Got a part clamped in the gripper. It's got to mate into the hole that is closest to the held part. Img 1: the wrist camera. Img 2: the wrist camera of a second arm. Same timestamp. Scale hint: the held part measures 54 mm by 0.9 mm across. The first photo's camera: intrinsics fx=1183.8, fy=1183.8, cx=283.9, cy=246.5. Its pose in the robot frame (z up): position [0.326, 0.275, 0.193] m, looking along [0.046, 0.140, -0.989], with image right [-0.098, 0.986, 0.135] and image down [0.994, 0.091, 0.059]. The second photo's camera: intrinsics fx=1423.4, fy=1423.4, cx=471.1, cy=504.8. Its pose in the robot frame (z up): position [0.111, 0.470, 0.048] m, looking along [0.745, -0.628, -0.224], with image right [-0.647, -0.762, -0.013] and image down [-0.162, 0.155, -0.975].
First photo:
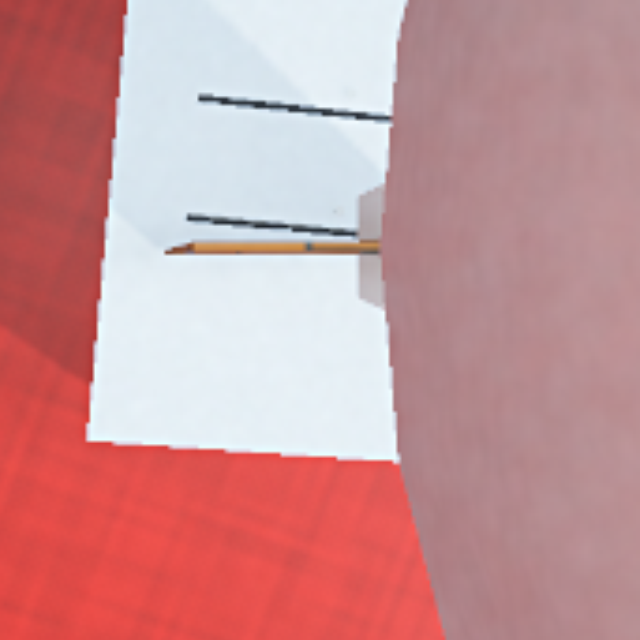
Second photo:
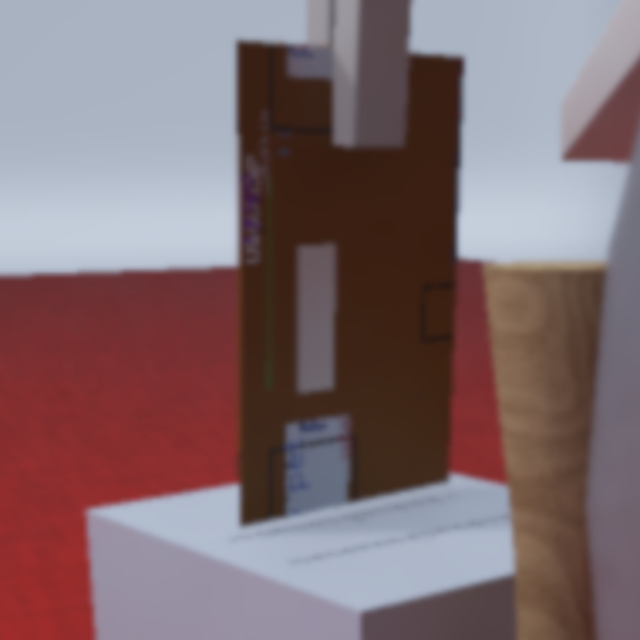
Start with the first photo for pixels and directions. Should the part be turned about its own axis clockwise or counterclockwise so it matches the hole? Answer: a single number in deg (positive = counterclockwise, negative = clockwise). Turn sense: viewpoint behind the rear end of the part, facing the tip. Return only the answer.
-5
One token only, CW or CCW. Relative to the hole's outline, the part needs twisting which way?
CW
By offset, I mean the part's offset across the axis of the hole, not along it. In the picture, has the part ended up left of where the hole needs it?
Yes
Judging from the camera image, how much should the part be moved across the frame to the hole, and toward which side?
3.8 mm toward the right
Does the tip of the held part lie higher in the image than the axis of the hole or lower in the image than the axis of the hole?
Lower
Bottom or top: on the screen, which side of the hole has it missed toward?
bottom
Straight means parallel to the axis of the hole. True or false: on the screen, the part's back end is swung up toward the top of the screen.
True
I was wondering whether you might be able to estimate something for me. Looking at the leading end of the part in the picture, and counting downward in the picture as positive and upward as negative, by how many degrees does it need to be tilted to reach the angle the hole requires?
-4°
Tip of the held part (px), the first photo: [317, 252]
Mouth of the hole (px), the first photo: [337, 232]
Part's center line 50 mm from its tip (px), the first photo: [376, 249]
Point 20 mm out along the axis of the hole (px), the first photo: [358, 237]
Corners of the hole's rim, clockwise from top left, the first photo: [192, 214], [476, 241], [476, 248], [192, 221]
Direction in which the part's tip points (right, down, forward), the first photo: [-0.13, 0.01, 0.99]
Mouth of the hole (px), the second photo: [348, 516]
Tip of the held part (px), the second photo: [350, 503]
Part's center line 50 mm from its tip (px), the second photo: [355, 248]
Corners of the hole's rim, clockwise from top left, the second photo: [230, 538], [449, 495], [453, 496], [233, 539]
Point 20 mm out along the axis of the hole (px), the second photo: [344, 415]
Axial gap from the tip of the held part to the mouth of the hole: 1.5 mm
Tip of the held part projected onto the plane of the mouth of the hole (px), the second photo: [350, 510]
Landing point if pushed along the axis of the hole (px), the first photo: [316, 252]
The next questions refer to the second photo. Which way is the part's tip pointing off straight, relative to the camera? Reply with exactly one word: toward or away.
away
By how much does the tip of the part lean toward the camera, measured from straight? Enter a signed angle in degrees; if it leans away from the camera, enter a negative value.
-3°
